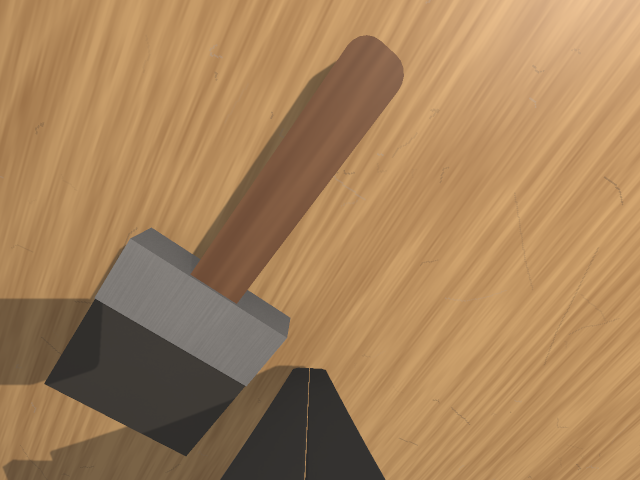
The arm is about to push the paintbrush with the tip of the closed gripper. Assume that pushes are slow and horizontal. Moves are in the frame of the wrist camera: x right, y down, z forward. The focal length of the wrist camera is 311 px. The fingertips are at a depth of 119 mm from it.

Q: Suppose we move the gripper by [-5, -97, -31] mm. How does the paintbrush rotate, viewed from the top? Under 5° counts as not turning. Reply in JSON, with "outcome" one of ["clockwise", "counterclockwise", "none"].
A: {"outcome": "counterclockwise"}

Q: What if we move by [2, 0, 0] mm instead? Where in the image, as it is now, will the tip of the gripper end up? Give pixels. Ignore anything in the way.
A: [315, 372]
